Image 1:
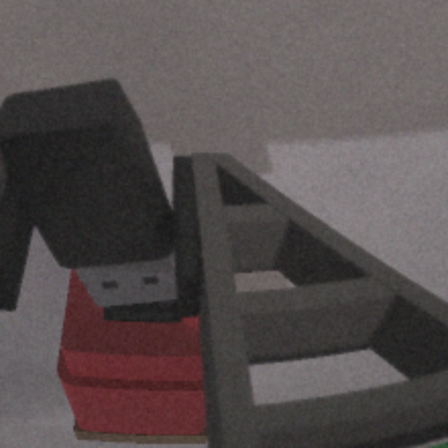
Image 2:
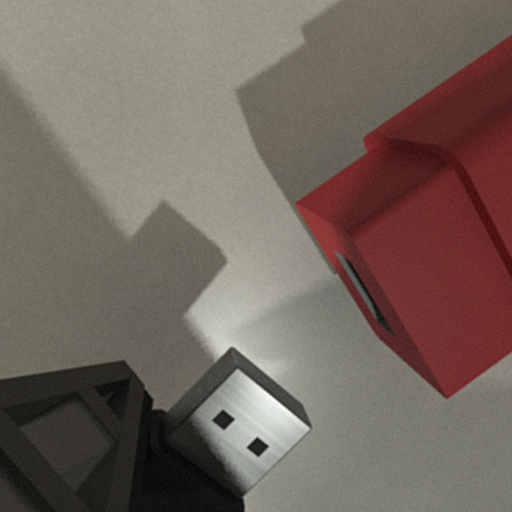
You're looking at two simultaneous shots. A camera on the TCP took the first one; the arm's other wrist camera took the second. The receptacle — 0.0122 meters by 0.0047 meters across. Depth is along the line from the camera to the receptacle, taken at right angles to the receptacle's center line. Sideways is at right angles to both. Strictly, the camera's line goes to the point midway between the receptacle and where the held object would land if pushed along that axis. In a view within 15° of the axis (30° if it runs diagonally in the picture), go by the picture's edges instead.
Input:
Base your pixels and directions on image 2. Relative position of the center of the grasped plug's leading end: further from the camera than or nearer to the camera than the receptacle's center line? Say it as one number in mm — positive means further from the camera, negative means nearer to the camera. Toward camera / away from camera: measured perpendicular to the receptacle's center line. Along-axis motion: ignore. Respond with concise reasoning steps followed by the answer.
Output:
Image 2: leading end at (272, 385), receptacle at (364, 293)
Image 1: leading end at (141, 290), receptacle at (143, 309)
Let g be the gap along the axis, d the offset away from image 2's camera, and s the offset downward in image 2
s ≈ 2.4 mm
In image 2 it looks 14.7 mm out along the axis: 0.98 g + 0.18 d = 14.7
In image 1 it looks 2.7 mm out along the axis: 0.42 g + 0.77 d - 0.47 s = 2.7
Solving: g = 15.7 mm, d = -3.6 mm
Final answer: -3.6
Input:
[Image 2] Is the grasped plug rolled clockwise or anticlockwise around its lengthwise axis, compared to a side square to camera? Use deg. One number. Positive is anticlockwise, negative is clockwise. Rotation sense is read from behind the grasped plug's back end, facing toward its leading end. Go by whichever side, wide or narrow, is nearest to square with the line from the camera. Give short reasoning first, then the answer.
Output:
Across its leading end, its midline runs from (234, 354) to (308, 416)
Square to the camera, that would run from (236, 345) to (311, 429)
So it's rolled about 31° clockwise
Final answer: -31
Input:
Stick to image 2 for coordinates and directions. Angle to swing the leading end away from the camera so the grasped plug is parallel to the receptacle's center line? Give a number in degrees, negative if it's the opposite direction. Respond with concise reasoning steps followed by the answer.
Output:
If it were straight, the grasped plug would be seen about 93° from end-on
It's seen about 105° from end-on
Its back end leans 105 - 93 = 12° further from the camera, so its leading end points nearer to the camera
Final answer: 12
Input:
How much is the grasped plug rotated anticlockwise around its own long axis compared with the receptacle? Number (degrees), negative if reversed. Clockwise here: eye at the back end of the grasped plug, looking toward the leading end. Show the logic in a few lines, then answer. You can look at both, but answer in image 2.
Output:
Across its leading end, its midline runs from (234, 354) to (308, 416)
Matched to the receptacle, that would run from (234, 355) to (308, 414)
So it's rolled about 2° anticlockwise
Final answer: 2
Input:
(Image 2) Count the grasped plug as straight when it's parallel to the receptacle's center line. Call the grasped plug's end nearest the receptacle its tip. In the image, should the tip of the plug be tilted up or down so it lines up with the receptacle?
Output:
down
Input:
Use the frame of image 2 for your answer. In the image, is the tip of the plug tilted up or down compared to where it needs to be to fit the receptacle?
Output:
up
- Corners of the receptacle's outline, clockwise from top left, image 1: (105, 295), (182, 298), (181, 323), (103, 320)
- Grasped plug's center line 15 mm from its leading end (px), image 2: (183, 475)
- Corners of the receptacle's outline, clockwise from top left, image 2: (333, 249), (350, 261), (397, 339), (378, 322)
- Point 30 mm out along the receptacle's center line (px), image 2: (163, 437)
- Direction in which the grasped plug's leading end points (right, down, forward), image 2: [0.68, -0.73, -0.09]
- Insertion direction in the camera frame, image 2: [0.83, -0.56, 0.05]
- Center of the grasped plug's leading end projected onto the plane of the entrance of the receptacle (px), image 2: (382, 307)
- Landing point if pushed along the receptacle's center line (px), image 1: (141, 332)
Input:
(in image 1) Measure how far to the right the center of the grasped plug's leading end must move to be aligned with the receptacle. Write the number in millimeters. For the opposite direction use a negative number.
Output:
0.2
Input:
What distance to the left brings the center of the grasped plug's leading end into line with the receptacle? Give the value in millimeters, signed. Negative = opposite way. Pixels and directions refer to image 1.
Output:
-0.2
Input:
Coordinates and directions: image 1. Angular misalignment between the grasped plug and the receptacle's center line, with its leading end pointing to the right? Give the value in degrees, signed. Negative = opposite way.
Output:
14
